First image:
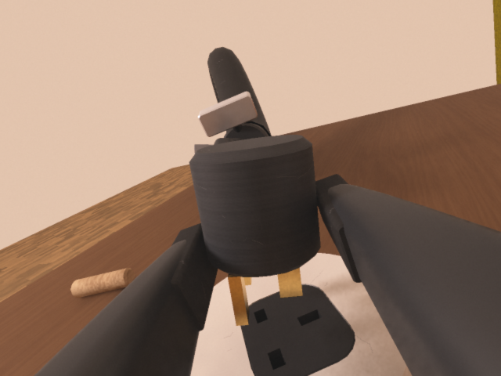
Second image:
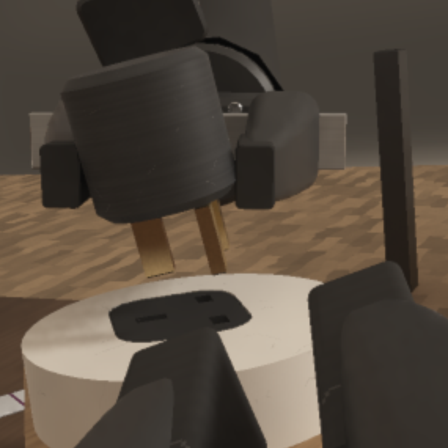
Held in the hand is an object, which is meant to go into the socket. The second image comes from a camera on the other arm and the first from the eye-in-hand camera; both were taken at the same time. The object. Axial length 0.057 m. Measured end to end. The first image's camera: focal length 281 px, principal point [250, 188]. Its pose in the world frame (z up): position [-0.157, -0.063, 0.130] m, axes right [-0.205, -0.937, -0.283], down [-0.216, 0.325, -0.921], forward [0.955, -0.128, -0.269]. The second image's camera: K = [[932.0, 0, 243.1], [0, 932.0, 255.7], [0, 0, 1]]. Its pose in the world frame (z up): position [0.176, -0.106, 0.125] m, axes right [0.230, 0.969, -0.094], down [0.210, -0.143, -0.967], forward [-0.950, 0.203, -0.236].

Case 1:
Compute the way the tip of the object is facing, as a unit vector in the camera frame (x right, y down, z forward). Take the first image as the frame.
[0.14, 0.96, 0.25]

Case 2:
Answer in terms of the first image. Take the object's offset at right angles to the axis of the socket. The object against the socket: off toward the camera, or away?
away

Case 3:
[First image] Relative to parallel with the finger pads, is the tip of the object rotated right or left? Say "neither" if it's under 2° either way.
left

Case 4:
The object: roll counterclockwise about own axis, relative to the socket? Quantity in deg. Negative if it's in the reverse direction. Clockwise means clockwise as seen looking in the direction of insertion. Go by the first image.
-14.6

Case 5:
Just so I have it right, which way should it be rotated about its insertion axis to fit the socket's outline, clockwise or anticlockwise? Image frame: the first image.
Anticlockwise

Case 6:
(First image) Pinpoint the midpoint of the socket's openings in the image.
[291, 325]

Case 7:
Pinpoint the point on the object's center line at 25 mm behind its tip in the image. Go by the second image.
[163, 179]

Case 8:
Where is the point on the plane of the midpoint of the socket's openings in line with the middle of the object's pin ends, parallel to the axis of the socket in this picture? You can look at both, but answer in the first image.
[279, 324]

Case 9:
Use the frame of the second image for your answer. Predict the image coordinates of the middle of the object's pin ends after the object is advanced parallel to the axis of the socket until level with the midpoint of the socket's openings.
[193, 314]

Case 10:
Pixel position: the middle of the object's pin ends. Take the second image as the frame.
[187, 267]

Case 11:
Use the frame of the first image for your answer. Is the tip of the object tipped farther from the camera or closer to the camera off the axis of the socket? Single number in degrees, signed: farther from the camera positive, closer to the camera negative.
-0.9

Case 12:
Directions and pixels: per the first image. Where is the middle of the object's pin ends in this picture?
[270, 296]

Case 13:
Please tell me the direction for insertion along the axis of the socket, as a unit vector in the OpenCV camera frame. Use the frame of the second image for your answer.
[0.09, 0.97, 0.24]

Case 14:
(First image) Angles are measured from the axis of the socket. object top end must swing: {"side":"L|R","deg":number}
{"side":"L","deg":8.7}

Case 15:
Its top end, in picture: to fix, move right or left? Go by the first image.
left

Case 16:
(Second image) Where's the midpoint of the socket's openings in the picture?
[177, 314]

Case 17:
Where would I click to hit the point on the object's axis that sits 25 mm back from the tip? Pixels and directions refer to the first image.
[262, 234]

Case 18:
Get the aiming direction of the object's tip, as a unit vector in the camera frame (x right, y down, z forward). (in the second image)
[0.24, 0.93, 0.26]

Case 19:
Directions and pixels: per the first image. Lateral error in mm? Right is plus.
-4.1 mm

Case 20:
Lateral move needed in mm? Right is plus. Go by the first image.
4.1 mm
